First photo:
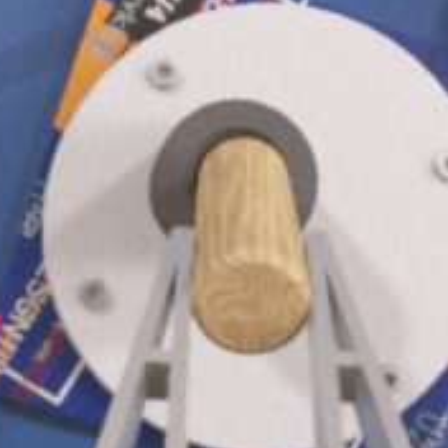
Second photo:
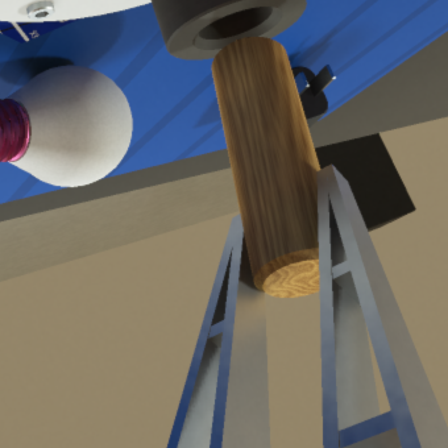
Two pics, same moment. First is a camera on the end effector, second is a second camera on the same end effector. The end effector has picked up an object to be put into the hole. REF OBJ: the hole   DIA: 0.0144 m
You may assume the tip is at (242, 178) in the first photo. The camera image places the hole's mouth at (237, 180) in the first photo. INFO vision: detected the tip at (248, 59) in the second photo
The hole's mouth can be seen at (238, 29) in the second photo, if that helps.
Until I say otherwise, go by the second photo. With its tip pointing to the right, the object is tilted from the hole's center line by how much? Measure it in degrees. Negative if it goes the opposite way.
+4

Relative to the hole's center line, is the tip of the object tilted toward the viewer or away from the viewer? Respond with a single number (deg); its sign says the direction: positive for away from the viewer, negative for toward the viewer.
+24
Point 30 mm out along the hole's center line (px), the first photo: (267, 165)
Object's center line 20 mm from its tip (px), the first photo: (246, 228)
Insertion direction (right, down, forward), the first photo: [-0.09, 0.16, 0.98]
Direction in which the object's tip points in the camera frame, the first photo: [0.02, -0.25, 0.97]
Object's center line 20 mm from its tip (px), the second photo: (270, 149)
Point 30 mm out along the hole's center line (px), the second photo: (293, 185)
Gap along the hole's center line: 6.1 mm
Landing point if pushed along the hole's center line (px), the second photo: (237, 29)
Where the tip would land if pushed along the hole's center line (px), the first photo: (237, 181)

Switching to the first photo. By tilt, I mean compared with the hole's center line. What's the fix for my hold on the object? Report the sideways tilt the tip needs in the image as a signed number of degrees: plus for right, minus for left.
-6°

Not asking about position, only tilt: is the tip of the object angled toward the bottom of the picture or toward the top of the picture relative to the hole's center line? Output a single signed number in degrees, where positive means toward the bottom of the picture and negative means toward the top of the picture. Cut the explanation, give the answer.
-24

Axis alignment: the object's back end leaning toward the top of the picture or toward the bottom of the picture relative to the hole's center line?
Down
